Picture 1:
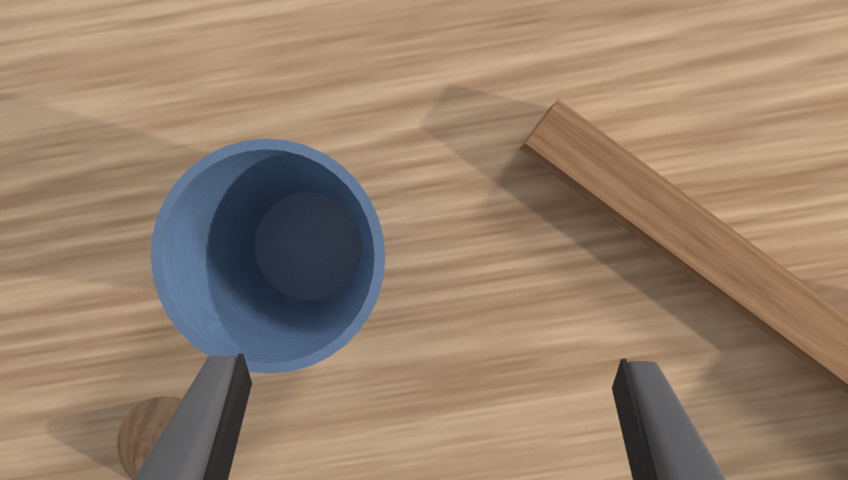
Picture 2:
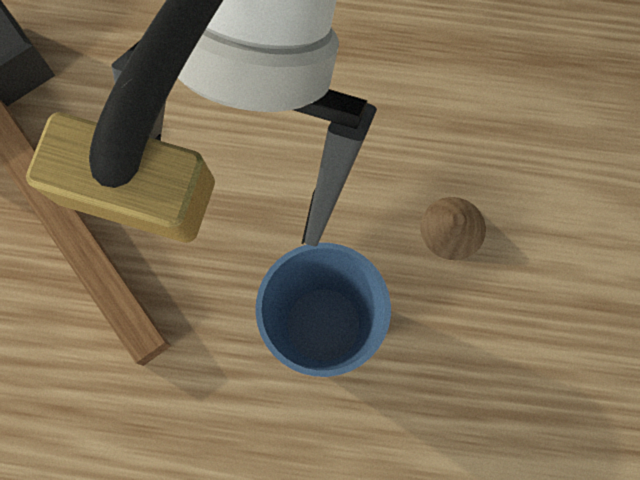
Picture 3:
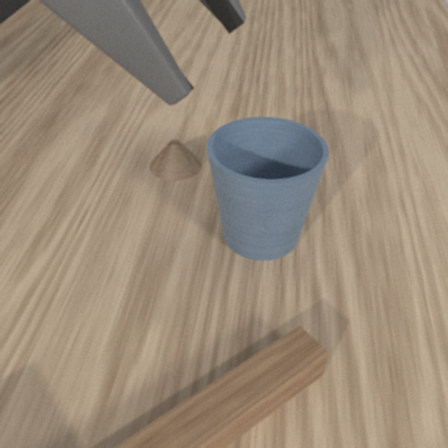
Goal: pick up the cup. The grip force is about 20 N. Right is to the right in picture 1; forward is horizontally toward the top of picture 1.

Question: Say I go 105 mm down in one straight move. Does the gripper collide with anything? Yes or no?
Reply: Yes
